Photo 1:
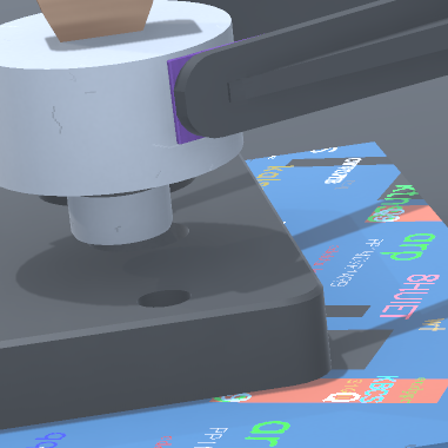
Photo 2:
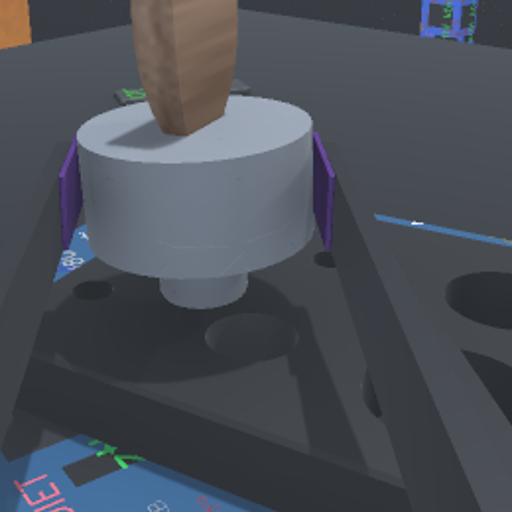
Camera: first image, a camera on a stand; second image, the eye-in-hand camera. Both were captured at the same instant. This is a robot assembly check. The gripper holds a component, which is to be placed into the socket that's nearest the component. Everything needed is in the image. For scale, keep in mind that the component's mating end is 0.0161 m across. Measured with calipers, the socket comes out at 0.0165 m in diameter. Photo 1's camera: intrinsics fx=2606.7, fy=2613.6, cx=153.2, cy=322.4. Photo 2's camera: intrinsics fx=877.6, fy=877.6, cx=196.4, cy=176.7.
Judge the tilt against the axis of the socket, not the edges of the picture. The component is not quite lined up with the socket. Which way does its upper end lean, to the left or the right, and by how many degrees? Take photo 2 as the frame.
To the left, 2°
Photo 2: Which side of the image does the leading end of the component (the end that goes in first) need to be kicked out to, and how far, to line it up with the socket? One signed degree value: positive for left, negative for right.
2°
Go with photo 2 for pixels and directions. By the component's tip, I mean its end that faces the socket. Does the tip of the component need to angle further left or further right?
Further left
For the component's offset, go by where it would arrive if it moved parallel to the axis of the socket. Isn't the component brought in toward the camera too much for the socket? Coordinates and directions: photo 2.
No
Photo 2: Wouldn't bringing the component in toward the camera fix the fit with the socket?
Yes
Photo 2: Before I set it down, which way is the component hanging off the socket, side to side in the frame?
Left
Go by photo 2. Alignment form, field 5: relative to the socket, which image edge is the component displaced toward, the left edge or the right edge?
Left edge
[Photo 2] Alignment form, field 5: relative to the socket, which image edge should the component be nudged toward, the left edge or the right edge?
Right edge
